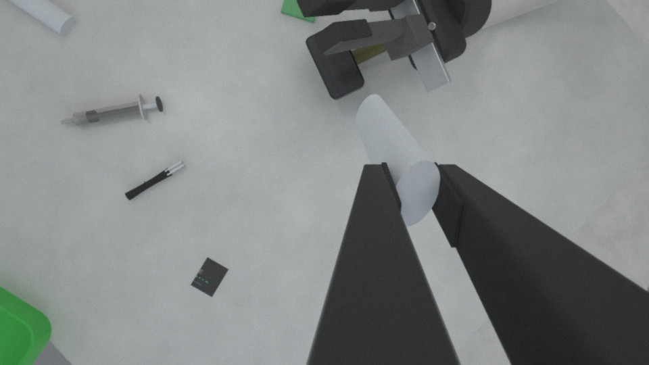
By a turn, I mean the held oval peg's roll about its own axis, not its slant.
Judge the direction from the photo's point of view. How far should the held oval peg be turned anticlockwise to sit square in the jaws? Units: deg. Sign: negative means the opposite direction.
+16

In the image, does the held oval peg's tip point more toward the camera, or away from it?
away

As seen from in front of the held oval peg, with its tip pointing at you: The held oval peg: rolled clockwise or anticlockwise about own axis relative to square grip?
anticlockwise

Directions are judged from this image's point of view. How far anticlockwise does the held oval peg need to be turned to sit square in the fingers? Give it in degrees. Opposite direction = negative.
+16
